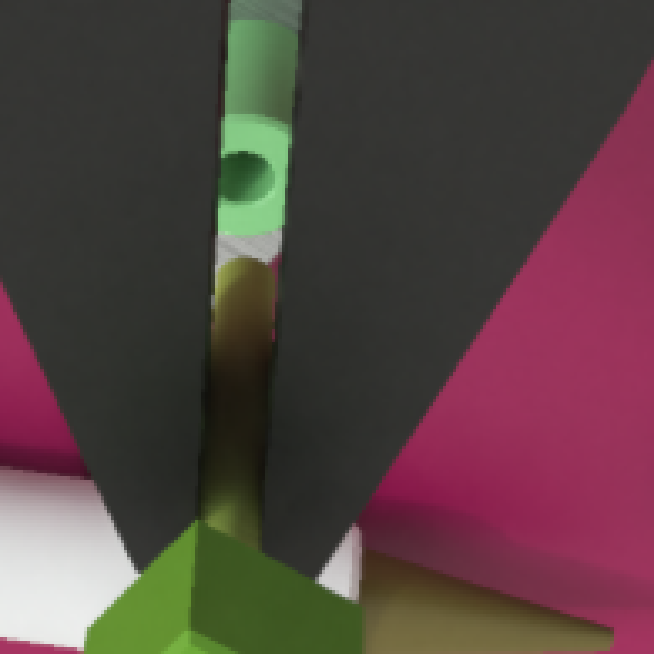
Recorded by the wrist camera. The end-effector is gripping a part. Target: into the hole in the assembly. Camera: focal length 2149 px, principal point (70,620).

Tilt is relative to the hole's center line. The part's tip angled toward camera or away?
away
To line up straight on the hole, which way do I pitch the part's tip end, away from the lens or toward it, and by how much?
Toward the lens, 1.7°
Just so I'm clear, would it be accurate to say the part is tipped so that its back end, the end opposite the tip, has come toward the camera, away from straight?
Yes
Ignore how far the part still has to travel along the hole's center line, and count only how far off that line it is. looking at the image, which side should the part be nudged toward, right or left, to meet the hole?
left
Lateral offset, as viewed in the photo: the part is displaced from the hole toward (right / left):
Right
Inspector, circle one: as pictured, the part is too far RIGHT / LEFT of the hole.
Right
